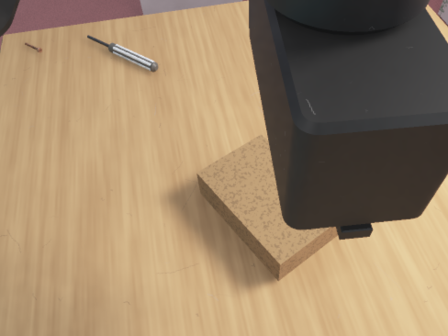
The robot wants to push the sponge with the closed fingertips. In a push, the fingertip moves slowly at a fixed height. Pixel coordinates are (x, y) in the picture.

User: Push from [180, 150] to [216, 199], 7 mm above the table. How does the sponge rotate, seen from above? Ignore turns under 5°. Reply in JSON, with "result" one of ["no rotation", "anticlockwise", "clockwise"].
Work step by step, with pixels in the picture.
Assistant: In the picture, it goes mostly down.
The center of mass is at [269, 202]. Projected to the push's height, it's at [268, 208].
The push's line passes left of the center of mass.
Pushing down, left of the center of mass, turns it counterclockwise.
Answer: {"result": "anticlockwise"}
